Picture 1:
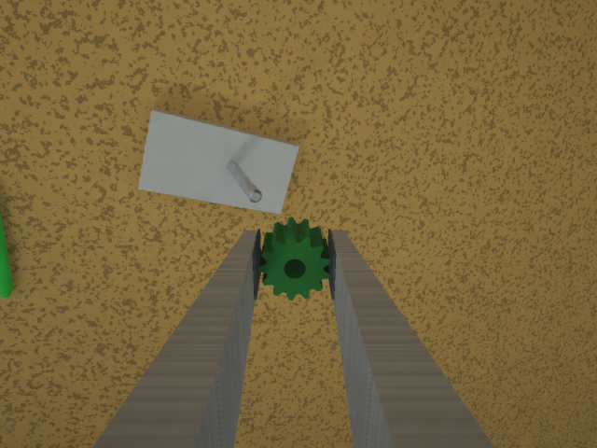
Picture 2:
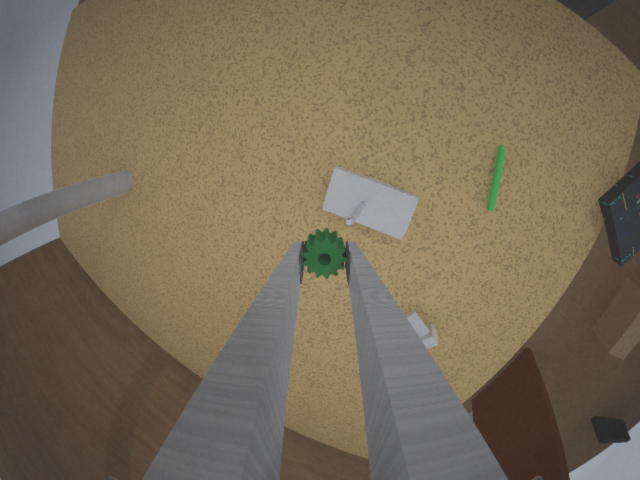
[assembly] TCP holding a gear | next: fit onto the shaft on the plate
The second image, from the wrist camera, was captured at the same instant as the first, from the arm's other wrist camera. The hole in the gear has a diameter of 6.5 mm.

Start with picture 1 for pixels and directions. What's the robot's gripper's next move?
Swing the gear's back end 18° right, pivoting on its leading end. Move the gear 1.1 mm left and 2.0 mm up in the image. Then slide it straight on.
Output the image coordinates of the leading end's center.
(294, 247)
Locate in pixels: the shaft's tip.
(256, 196)
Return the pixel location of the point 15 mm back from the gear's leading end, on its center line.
(294, 268)
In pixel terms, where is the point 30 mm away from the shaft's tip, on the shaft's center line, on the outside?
(273, 219)
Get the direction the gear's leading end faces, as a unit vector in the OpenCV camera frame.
[-0.01, -0.36, 0.93]
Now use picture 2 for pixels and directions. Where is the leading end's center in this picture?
(324, 246)
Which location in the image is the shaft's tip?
(348, 222)
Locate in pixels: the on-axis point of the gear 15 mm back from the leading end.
(324, 259)
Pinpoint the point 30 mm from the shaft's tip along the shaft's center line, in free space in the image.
(337, 236)
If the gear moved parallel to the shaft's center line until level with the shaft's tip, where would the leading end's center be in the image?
(347, 219)
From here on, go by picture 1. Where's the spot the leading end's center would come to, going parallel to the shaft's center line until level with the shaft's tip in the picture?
(258, 201)
